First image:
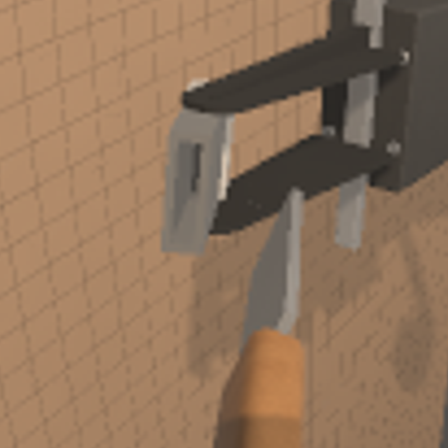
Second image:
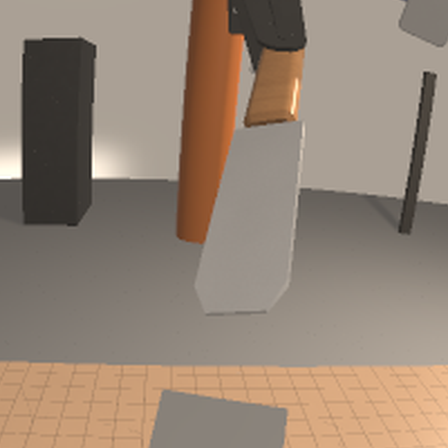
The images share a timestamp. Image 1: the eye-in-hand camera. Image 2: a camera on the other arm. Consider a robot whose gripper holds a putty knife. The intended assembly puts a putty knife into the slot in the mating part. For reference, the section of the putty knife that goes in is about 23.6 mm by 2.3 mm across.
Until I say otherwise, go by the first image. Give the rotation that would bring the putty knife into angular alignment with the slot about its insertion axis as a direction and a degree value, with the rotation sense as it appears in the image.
anticlockwise 19 deg

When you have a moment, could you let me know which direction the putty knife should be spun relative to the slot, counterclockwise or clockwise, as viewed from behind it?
Counterclockwise

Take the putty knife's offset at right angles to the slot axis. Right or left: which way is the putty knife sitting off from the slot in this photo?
right

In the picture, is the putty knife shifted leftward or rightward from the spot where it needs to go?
It's shifted rightward.

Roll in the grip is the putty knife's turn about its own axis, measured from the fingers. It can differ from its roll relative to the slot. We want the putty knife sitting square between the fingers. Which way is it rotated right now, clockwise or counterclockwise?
Right now it's rotated clockwise, by 19°.

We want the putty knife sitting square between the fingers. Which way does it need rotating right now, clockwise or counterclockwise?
It needs rotating counterclockwise, by 19°.
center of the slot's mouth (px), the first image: [185, 194]
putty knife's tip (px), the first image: [277, 222]
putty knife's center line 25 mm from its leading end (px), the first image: [273, 261]
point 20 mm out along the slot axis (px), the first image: [175, 220]
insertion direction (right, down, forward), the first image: [-0.06, -0.29, 0.95]
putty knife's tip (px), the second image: [235, 313]
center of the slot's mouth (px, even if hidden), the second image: [224, 407]
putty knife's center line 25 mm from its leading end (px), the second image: [249, 234]
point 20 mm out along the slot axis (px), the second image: [236, 342]
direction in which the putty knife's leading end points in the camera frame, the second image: [-0.14, 0.83, -0.53]
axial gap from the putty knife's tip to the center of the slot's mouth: 14 mm
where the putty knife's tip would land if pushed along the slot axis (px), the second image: [225, 365]
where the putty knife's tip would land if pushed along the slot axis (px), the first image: [279, 204]

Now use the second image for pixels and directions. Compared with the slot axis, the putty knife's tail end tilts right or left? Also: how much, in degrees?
0°

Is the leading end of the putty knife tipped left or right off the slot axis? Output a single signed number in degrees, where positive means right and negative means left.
0

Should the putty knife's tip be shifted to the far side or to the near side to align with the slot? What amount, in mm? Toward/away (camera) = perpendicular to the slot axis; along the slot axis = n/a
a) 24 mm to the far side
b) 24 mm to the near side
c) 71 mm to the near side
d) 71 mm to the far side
a

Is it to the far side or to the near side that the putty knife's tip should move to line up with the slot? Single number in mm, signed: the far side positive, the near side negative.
24
